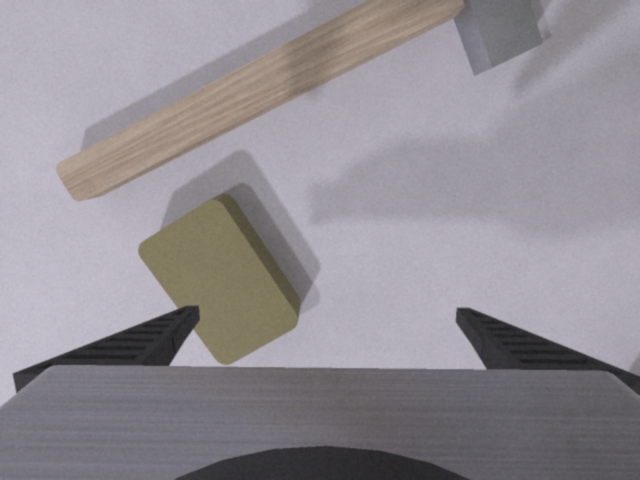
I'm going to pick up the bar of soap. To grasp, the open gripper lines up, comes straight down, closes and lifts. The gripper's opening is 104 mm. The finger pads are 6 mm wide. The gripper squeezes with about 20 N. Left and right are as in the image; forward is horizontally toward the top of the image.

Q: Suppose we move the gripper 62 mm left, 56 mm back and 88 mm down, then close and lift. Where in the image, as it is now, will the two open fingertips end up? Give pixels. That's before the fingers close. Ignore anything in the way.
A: (152, 336) and (311, 337)

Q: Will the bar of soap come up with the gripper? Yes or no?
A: No
